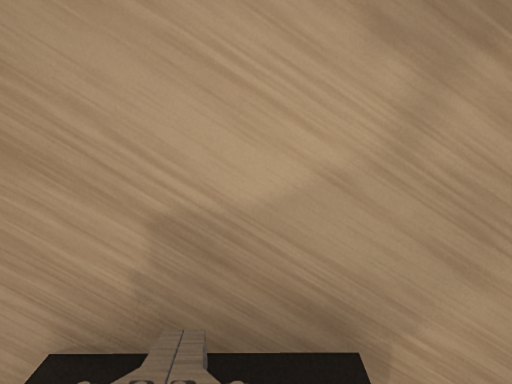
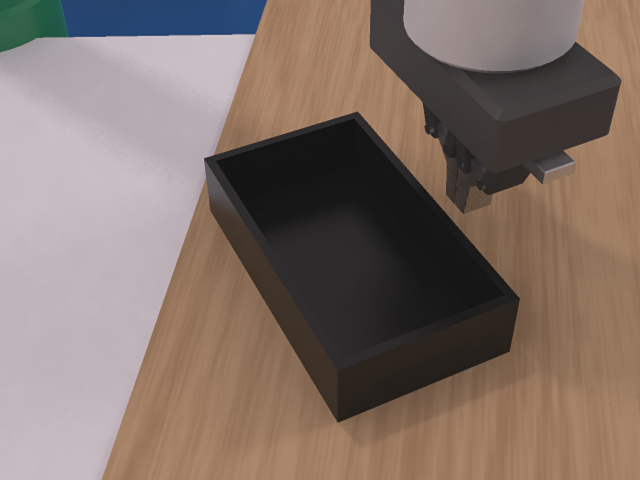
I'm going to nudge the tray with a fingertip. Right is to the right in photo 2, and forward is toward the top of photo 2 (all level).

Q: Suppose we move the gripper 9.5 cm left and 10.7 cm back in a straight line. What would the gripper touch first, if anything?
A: The tray
